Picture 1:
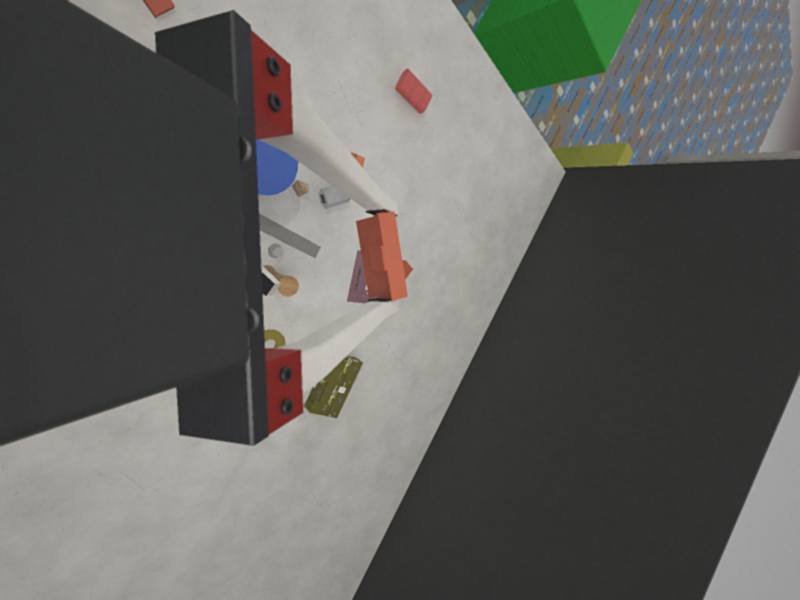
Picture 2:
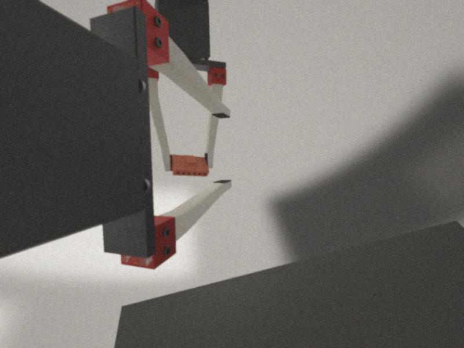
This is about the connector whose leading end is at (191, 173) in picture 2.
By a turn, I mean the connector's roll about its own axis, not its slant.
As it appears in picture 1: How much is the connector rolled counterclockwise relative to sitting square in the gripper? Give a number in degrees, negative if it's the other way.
9
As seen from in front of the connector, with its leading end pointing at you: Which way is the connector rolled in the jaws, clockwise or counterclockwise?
clockwise
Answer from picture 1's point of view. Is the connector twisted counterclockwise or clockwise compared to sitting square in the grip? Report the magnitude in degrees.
counterclockwise, 9°
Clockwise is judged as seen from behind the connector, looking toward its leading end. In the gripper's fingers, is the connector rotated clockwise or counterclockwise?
counterclockwise
